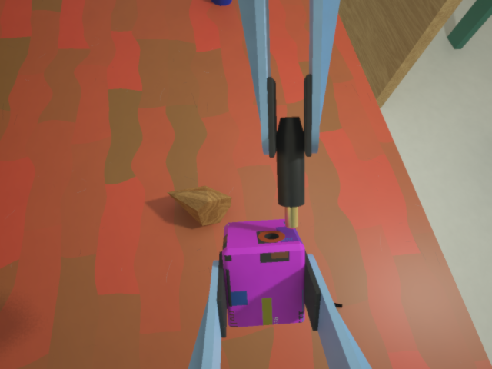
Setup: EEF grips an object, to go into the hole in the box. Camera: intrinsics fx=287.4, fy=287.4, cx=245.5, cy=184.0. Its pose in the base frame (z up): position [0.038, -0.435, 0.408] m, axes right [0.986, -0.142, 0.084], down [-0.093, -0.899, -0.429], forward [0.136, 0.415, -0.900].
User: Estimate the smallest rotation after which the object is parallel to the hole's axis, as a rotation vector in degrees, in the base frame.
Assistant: [0, 0, 0]
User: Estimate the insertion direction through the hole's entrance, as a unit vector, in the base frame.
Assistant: [0.00, -0.76, -0.65]
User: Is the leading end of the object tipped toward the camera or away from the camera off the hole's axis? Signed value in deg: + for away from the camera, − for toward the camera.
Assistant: 0
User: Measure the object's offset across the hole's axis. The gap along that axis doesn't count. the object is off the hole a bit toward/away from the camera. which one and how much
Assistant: away, 2 mm
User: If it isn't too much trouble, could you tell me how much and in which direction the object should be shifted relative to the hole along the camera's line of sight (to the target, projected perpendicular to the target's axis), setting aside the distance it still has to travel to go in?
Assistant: 2 mm toward the camera
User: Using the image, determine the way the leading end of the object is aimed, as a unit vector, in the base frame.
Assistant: [0.00, -0.76, -0.64]
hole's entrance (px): [271, 236]
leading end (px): [291, 227]
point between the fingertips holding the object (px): [290, 152]
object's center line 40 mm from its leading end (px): [290, 132]
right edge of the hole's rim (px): [279, 236]
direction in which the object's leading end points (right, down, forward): [0.06, 0.96, 0.26]
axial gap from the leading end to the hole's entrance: 3 mm
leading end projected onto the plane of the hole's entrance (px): [291, 234]
